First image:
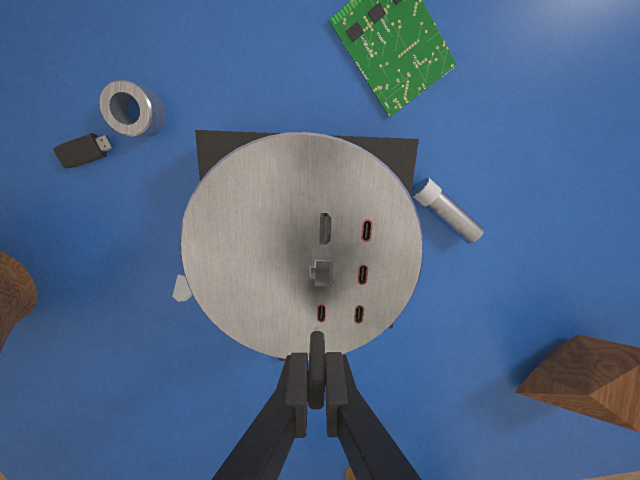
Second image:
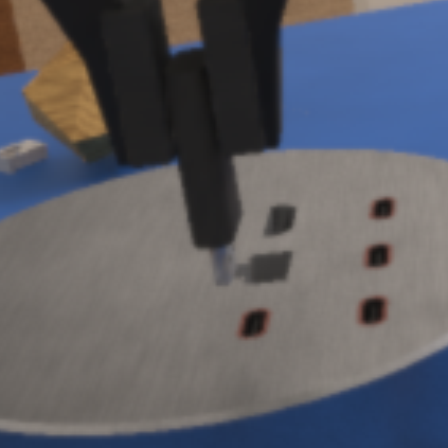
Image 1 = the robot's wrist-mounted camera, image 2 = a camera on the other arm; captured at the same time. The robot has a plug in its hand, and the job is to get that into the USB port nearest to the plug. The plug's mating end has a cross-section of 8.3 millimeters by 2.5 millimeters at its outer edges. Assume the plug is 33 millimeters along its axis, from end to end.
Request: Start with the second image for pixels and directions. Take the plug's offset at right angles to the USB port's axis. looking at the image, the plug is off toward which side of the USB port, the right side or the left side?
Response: the left side
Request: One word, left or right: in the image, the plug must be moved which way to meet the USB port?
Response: right
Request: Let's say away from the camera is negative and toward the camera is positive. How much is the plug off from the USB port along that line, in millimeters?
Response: +3.7 mm
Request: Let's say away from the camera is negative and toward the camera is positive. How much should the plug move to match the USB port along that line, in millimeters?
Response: -3.7 mm
